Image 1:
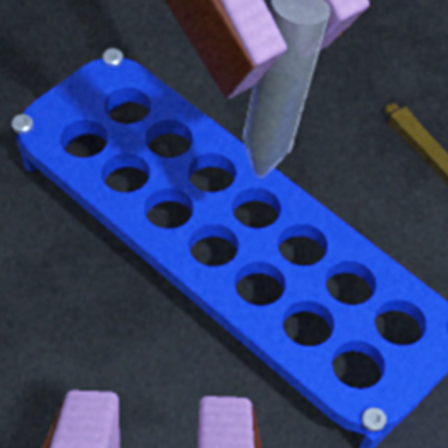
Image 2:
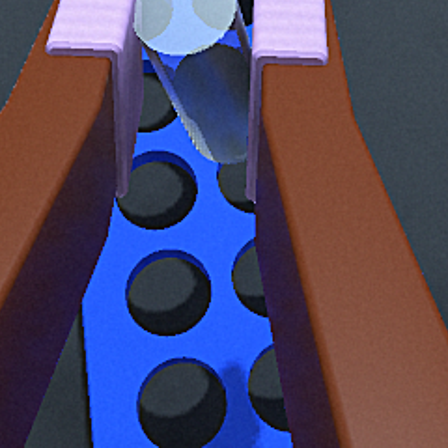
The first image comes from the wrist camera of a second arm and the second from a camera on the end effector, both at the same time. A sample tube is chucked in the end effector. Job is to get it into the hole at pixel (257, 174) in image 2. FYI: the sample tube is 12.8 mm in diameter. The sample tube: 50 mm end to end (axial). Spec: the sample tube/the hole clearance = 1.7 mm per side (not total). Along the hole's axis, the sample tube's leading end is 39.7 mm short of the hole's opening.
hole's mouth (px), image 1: [260, 283]
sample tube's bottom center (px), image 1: [259, 173]
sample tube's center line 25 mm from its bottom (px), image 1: [277, 98]
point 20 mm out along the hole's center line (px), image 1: [264, 246]
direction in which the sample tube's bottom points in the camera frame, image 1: [-0.14, 0.45, 0.88]
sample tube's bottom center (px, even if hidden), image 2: [241, 149]
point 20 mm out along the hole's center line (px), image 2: [260, 138]
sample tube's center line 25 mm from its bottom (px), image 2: [216, 88]
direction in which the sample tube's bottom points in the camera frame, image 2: [0.10, 0.46, 0.88]
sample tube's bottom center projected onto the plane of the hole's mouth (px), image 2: [238, 219]
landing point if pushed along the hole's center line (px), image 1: [251, 257]
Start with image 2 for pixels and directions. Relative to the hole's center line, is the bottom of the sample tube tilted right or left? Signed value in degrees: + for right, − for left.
9
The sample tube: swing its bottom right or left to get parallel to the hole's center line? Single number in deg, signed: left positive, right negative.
9
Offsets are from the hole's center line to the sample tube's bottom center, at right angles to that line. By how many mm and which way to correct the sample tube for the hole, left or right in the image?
3.2 mm right
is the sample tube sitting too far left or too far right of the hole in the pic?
too far left
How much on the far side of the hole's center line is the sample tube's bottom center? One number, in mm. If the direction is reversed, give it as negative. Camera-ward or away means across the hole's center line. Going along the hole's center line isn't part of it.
-9.3
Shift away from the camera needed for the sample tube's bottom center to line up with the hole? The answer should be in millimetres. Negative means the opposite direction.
9.3
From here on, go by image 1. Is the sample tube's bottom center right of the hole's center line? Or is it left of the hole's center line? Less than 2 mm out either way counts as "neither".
left
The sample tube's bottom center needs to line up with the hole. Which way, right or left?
right
